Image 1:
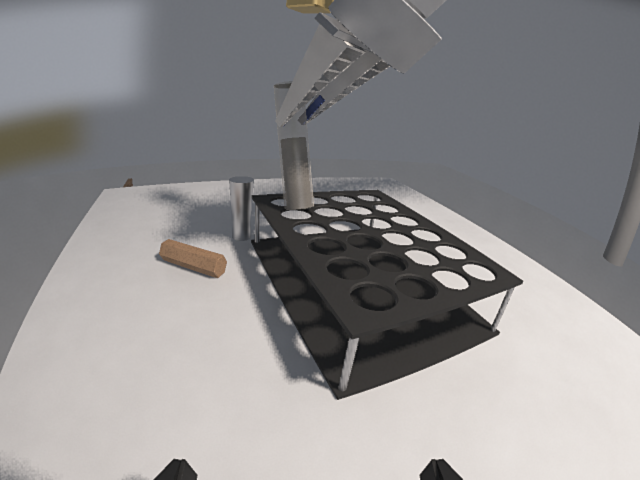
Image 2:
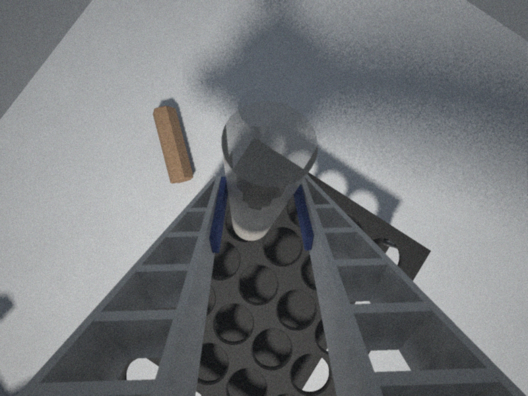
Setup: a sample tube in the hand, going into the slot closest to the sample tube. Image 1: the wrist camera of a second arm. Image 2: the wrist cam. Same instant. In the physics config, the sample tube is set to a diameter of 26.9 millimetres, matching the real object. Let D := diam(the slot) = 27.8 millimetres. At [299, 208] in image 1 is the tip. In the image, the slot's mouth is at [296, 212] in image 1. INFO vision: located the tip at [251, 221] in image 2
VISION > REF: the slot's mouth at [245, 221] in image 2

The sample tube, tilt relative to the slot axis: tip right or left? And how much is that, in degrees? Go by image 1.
right, 9°
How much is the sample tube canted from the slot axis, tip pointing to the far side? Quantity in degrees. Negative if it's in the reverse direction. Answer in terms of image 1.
-13
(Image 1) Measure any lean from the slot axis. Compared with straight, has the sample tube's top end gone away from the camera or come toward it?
Away
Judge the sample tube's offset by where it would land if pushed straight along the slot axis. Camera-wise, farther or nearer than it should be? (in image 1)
Farther
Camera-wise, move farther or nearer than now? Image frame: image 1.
Nearer
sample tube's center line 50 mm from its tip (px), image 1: [294, 153]
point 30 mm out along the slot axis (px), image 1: [298, 181]
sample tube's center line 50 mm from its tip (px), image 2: [255, 203]
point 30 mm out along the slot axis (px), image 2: [241, 225]
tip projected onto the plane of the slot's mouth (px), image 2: [251, 221]
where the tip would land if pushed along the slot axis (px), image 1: [299, 211]
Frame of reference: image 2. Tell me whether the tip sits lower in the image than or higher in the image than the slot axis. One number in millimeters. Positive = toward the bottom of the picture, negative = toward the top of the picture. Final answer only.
-0.1
